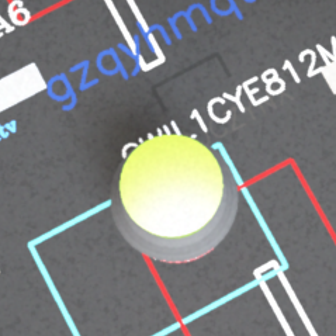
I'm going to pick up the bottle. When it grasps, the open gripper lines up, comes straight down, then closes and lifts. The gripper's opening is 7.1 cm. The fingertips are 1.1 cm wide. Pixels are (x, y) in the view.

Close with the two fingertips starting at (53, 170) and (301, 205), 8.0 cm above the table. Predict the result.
It's held firmly, and lifts cleanly.
